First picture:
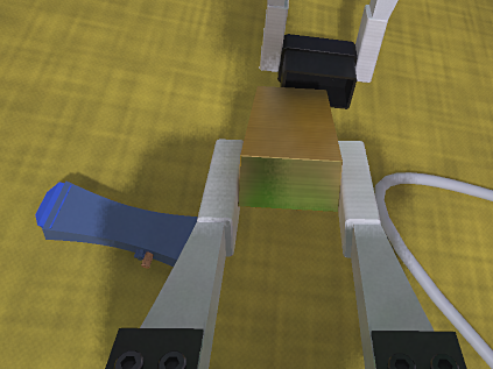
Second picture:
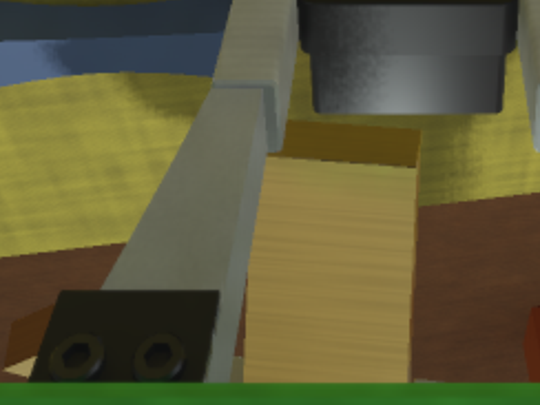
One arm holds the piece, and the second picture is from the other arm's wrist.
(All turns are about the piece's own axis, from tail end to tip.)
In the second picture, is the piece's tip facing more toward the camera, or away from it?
toward
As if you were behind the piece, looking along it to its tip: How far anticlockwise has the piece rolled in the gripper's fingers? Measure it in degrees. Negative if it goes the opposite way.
-3
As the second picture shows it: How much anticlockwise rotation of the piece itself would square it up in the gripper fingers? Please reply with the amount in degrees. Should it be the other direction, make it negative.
-3
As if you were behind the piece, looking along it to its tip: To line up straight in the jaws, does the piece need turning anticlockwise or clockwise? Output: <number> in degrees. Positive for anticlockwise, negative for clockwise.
3
